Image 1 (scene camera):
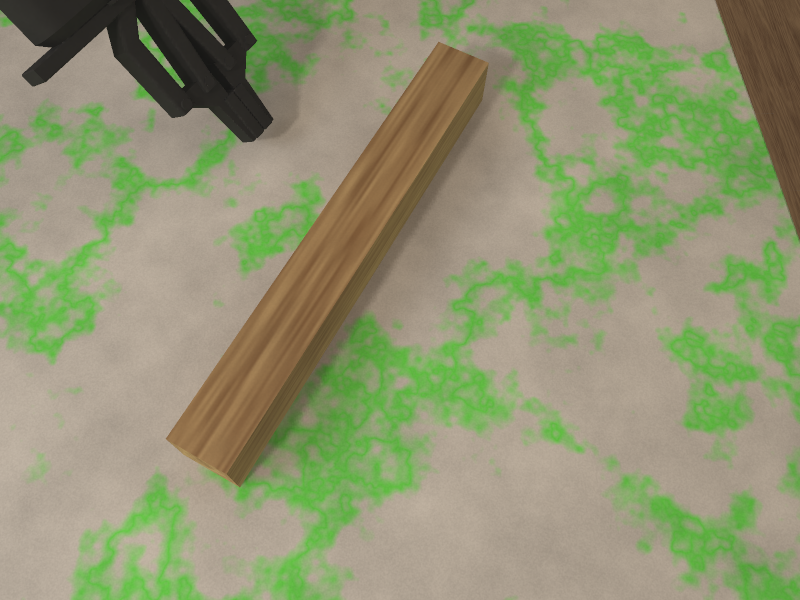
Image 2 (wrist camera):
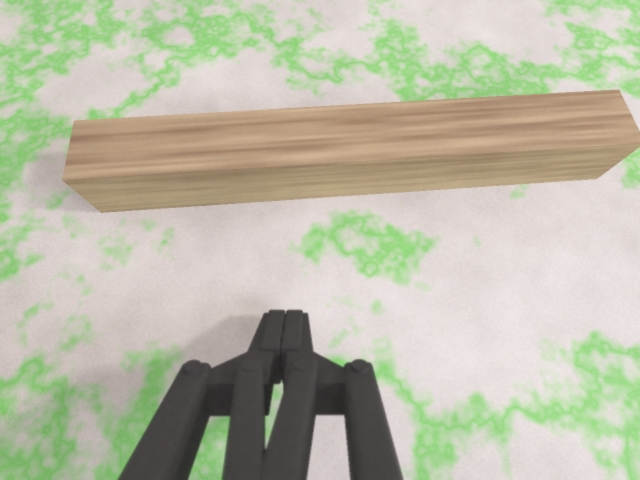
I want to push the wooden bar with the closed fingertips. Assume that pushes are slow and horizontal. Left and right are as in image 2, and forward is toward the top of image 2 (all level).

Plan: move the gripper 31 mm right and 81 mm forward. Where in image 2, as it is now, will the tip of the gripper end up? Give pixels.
(363, 137)

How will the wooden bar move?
It slides along with almost no turn.
